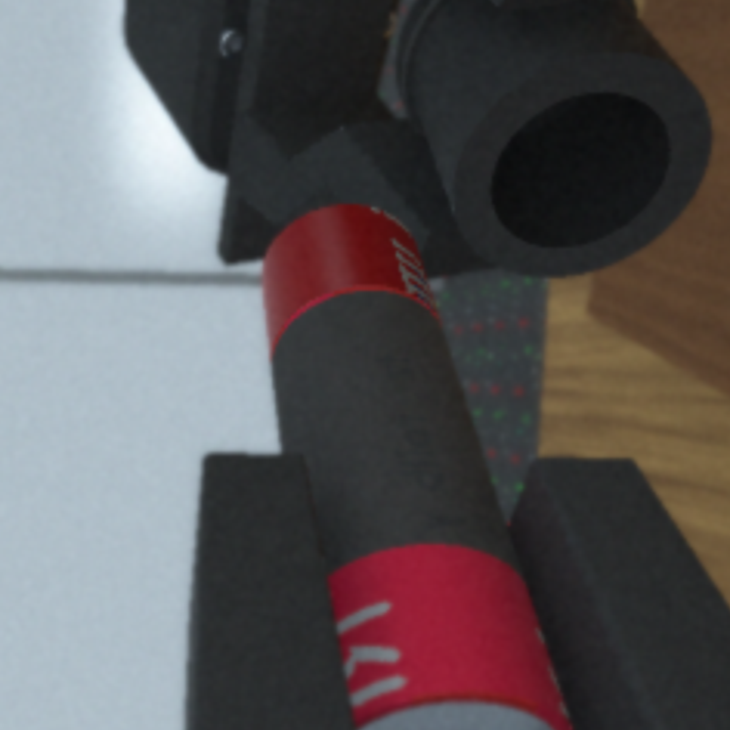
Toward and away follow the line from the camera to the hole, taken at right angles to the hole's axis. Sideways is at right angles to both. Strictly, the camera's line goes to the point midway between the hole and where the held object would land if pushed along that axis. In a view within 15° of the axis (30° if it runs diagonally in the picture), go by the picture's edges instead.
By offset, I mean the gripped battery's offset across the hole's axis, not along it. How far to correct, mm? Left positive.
-27.5 mm
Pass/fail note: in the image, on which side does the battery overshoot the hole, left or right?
Left
